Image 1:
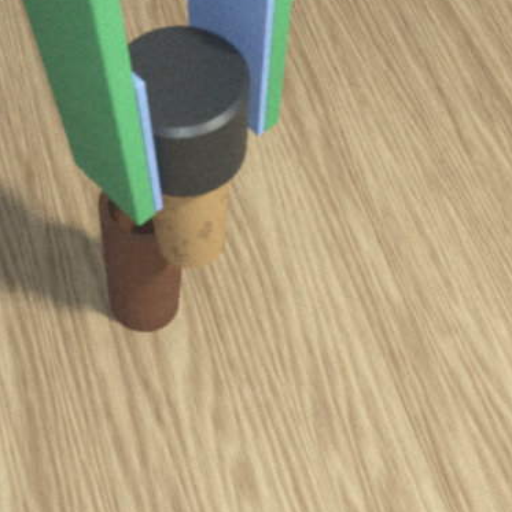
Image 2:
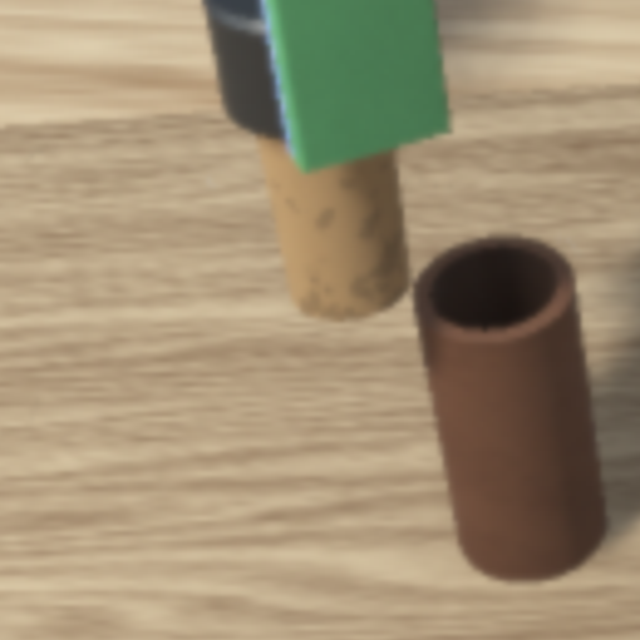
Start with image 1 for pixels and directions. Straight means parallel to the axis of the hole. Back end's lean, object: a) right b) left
b
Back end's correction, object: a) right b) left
a
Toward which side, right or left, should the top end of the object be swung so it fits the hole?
right
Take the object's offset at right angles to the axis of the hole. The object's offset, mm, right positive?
12.2 mm
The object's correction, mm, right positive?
-12.2 mm
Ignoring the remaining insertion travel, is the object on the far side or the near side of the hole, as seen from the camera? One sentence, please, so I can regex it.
It is on the near side.
